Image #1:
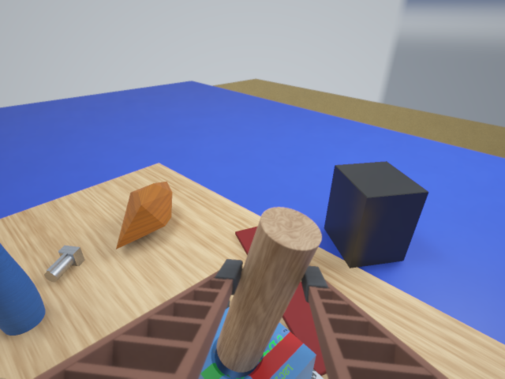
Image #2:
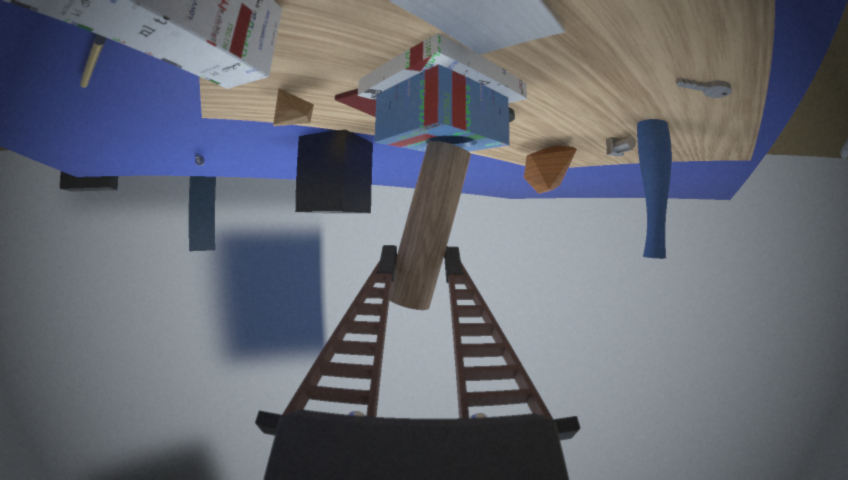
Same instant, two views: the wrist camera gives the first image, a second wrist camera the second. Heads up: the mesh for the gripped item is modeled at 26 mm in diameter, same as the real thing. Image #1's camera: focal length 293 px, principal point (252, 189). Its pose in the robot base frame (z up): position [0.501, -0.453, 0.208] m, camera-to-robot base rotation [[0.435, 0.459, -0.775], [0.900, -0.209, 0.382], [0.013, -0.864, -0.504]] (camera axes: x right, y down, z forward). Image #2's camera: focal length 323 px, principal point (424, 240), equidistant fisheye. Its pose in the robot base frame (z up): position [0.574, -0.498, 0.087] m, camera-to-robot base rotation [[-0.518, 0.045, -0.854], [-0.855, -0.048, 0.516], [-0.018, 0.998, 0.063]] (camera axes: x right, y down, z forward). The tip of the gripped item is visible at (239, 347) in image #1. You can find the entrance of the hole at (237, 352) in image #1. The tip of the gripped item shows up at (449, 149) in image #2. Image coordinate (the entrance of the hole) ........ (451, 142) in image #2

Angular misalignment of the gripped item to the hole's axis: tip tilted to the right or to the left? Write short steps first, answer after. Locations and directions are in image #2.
Tip at (449, 149)
50 mm back along its center line: (426, 233)
If it were straight, that would be at (448, 236)
The difference has a component of 21.3 px to the left
At about 1.76 px/mm, that's 21.3 / 1.76 = 12.1 mm
Its tail end leans asin(12.1 / 50) = 14° that way, so its tip points to the right
Final answer: right

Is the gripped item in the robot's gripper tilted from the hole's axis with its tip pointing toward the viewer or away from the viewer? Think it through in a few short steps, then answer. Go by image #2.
If it were straight, the gripped item would be seen about 77° from end-on
It's seen about 76° from end-on
Its tail end leans 77 - 76 = 1° toward the viewer, so its tip points away from the viewer
Final answer: away

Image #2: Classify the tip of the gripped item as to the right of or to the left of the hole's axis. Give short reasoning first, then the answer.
Tip at (449, 149), hole at (451, 142)
Gap along the axis ≈ 4.4 mm
Pushed straight in, it lands at (449, 141)
Its miss has a component of 1.9 px to the left
Scale that way ≈ 1.73 px/mm
Offset = 1.9 / 1.73 = 1.1 mm
Final answer: left

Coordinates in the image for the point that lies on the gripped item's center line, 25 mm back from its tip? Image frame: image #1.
(250, 322)

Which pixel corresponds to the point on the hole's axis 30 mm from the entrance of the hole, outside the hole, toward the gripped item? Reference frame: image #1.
(236, 318)

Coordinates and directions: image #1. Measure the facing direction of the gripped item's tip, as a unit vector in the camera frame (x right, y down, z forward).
[-0.25, 0.82, 0.52]

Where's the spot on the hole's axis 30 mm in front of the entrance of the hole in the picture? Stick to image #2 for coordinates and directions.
(450, 193)

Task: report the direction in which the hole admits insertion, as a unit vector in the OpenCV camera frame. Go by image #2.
[0.02, -1.00, -0.06]

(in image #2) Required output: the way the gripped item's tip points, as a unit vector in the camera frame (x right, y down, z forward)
[0.26, -0.96, -0.05]

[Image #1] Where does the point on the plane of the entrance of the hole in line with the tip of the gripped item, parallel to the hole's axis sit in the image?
(239, 352)

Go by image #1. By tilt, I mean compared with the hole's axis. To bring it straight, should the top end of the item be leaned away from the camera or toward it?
Lean it 3 degrees away from the camera.

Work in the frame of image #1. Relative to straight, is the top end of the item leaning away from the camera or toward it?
It leans 3 degrees toward the camera.
